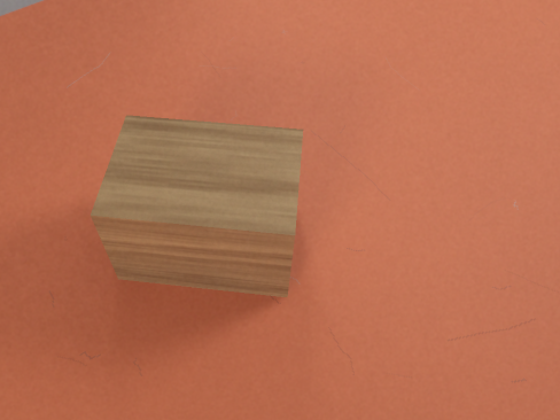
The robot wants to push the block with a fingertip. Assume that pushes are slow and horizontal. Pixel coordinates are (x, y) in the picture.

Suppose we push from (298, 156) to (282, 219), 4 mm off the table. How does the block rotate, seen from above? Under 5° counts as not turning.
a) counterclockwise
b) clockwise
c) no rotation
b
